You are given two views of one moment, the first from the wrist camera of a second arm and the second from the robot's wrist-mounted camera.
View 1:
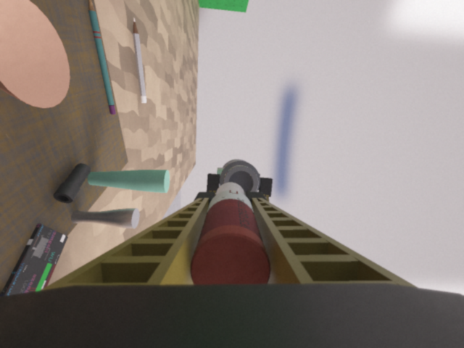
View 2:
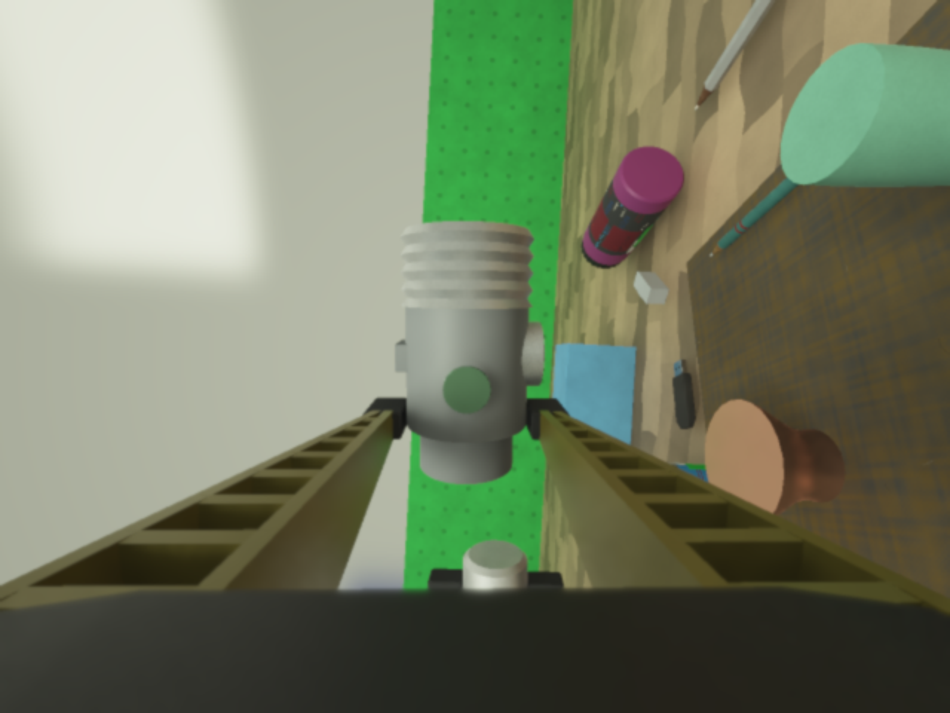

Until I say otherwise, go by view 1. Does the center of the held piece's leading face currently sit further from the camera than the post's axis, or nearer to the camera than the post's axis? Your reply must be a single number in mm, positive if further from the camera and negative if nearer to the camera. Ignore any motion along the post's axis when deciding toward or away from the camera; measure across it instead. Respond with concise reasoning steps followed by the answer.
View 1: leading end at [241, 183], post at [230, 195]
View 2: leading end at [466, 463], post at [495, 553]
Let g be the gap along the axis, d the offset away from view 1's camera, and s the offset to the right in view 1
s ≈ 8.9 mm
In view 1 it looks 9.9 mm out along the axis: 0.28 g - 0.95 d + 0.11 s = 9.9
In view 2 it looks 24.4 mm out along the axis: 0.88 g - 0.48 d + 0.06 s = 24.4
Solving: g = 26.2 mm, d = -1.7 mm
Final answer: -1.7
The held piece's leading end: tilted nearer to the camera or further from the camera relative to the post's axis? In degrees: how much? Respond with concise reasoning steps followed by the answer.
Leading end at [241, 183]
50 mm back along its center line: [237, 177]
If it were straight, that would be at [238, 172]
The difference has a component of 4.2 px further from the camera
At about 0.95 px/mm, that's 4.2 / 0.95 = 4.4 mm
Its back end leans asin(4.4 / 50) = 5° that way, so its leading end points nearer to the camera
Final answer: Nearer, 5°
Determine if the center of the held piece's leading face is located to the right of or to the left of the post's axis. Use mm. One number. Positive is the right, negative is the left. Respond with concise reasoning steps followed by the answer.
Leading end at [241, 183], post at [230, 195]
Gap along the axis ≈ 26.3 mm
Pushed straight on, it lands at [243, 191]
Its miss has a component of 13.3 px to the right
Scale that way ≈ 1.5 px/mm
Offset = 13.3 / 1.5 = 8.9 mm
Final answer: 8.9
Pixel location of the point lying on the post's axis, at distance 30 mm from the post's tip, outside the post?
[230, 185]
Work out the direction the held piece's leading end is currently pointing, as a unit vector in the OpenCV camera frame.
[0.03, 0.08, -1.00]
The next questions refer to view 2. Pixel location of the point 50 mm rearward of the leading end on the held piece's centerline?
[467, 297]
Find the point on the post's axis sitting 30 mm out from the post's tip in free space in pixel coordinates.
[494, 455]
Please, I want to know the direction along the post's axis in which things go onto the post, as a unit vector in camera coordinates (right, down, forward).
[0.01, 1.00, 0.06]
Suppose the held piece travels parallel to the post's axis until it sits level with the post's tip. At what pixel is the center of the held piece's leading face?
[467, 548]
